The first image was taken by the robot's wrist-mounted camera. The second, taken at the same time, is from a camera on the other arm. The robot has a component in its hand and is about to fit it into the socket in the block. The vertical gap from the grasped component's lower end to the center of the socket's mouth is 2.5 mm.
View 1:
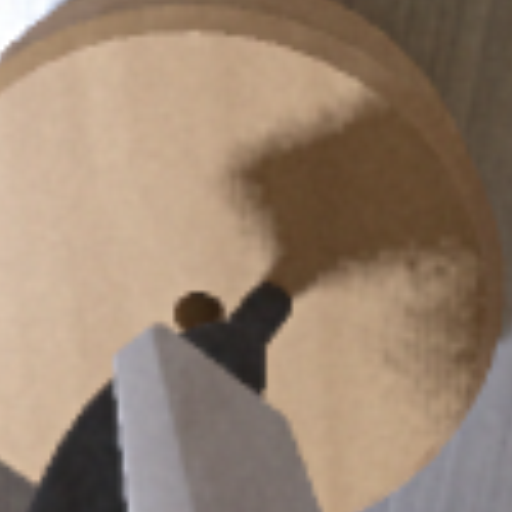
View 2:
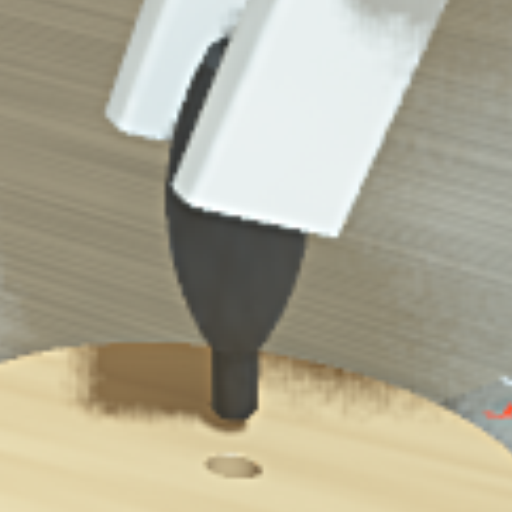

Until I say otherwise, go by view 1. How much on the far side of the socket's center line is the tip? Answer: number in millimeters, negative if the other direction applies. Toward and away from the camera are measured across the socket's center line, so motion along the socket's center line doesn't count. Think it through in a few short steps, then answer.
View 1: tip at (270, 302), socket at (199, 314)
View 2: tip at (234, 406), socket at (233, 465)
Let g be the gap along the axis, d the offset away from view 1's camera, and s the offset to the right in view 1
s ≈ 6.2 mm
In view 1 it looks -1.9 mm out along the axis: 0.46 g + 0.89 d - 0.06 s = -1.9
In view 2 it looks 5.3 mm out along the axis: 0.9 g - 0.16 d + 0.41 s = 5.3
Solving: g = 2.5 mm, d = -3.0 mm
Answer: -3.0
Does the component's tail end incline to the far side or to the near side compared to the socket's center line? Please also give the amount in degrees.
far side, 3°
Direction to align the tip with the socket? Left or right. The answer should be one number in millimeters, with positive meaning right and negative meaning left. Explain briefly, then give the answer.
Tip at (270, 302), socket at (199, 314)
Gap along the axis ≈ 2.5 mm
Pushed straight in, it lands at (270, 290)
Its miss has a component of 69.4 px right
Scale that way ≈ 11.18 px/mm
Offset = 69.4 / 11.18 = 6.2 mm
Answer: -6.2
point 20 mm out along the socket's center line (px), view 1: (184, 433)
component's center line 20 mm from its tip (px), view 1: (179, 418)
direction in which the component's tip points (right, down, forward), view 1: [0.52, -0.41, 0.75]
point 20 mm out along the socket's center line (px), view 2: (261, 256)
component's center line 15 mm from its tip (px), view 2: (236, 281)
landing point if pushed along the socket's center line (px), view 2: (231, 430)
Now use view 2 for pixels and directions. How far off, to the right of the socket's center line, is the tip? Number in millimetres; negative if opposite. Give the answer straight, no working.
-0.6
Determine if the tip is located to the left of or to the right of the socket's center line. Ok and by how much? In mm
left, 0.6 mm
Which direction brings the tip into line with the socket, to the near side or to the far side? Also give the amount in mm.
near side, 6.9 mm
